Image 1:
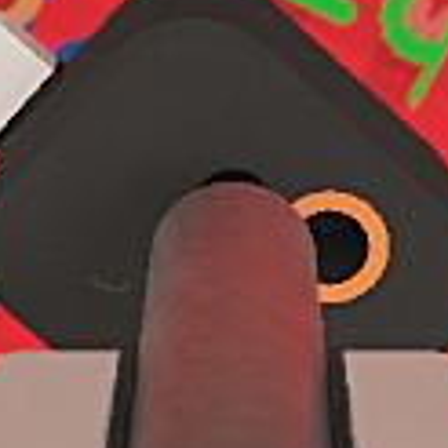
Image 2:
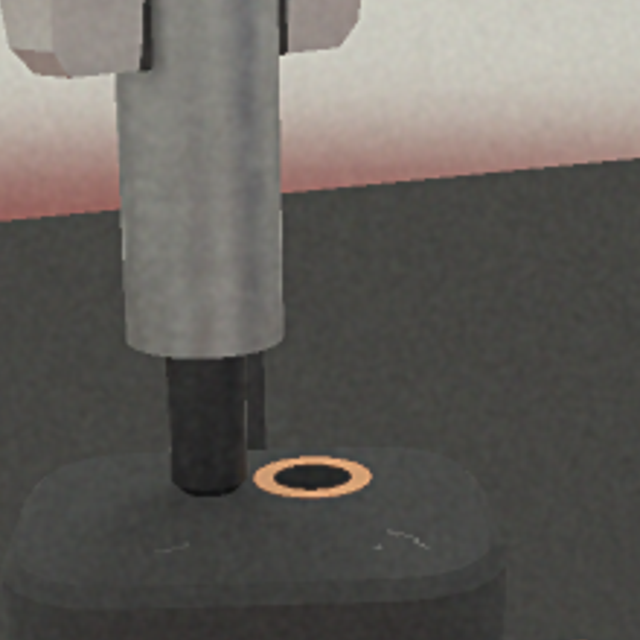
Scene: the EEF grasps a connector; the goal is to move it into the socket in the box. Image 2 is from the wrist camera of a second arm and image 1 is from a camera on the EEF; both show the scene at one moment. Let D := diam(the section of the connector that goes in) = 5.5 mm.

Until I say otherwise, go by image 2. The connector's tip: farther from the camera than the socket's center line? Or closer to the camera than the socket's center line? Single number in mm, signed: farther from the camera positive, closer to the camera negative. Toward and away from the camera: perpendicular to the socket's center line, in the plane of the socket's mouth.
-2.0
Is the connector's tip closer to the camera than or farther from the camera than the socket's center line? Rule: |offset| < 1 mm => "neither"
closer
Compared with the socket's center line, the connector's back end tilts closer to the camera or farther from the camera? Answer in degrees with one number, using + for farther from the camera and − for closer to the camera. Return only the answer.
0
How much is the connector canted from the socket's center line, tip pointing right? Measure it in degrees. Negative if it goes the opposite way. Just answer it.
0
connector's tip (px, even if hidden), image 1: [233, 201]
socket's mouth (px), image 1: [329, 247]
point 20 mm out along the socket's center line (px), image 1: [341, 364]
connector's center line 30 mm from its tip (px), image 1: [231, 385]
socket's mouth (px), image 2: [312, 477]
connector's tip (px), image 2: [209, 487]
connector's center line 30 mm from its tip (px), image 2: [196, 54]
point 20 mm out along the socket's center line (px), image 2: [307, 200]
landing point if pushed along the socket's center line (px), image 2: [209, 489]
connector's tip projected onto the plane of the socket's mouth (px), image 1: [233, 201]
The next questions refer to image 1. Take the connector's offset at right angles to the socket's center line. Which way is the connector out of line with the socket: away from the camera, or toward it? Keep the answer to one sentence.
It is out of line toward the camera.
